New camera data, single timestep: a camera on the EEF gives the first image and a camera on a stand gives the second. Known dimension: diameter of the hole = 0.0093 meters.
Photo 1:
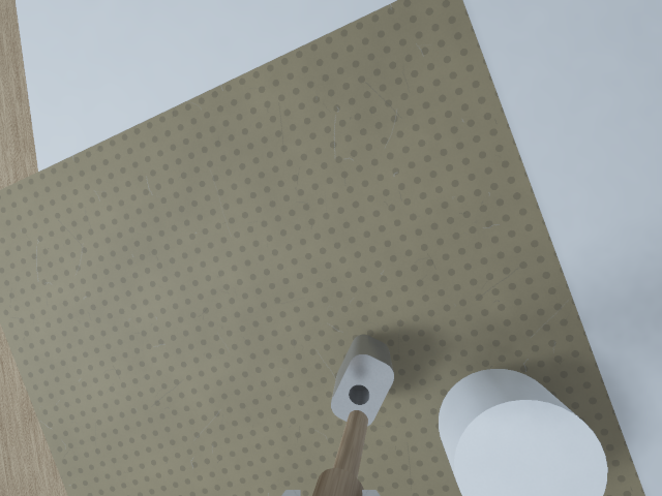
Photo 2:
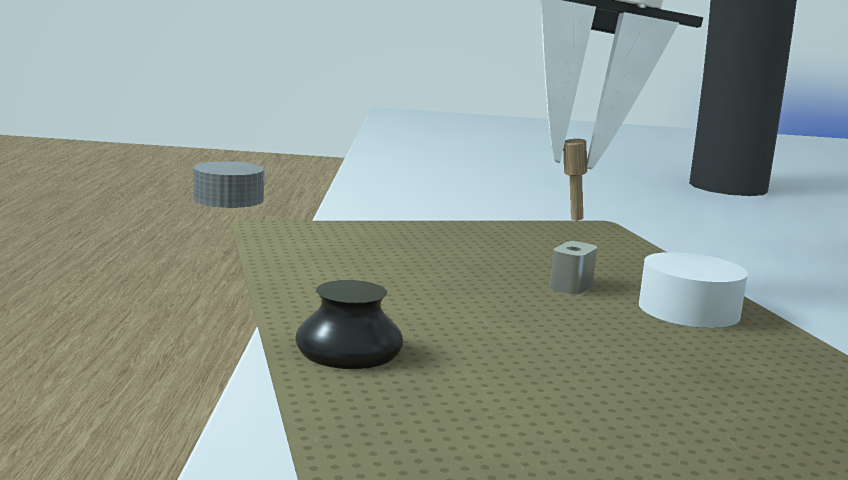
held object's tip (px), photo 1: (358, 419)
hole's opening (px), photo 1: (359, 394)
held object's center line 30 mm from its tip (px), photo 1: (340, 492)
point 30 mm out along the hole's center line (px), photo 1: (357, 443)
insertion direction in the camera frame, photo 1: [0.12, -0.06, 0.99]
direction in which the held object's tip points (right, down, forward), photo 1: [0.26, -0.12, 0.96]
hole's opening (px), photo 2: (573, 248)
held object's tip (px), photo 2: (577, 218)
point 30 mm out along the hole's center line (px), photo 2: (579, 201)
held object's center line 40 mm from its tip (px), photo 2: (575, 155)
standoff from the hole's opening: 19.1 mm
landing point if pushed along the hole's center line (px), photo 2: (573, 248)
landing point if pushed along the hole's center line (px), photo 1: (359, 392)

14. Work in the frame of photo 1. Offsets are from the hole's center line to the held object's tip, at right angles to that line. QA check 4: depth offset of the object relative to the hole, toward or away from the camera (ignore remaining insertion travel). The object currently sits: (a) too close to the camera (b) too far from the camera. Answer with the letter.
a

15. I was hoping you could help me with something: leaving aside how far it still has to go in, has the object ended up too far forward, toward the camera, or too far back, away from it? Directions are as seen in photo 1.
forward

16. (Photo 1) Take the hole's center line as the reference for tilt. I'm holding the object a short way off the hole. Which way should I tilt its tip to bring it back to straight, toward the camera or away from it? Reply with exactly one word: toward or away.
away

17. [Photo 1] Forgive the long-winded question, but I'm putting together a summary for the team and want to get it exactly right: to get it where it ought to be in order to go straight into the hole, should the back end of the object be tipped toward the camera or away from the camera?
Toward

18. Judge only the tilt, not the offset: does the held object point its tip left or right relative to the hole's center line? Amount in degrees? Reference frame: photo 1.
right, 8°
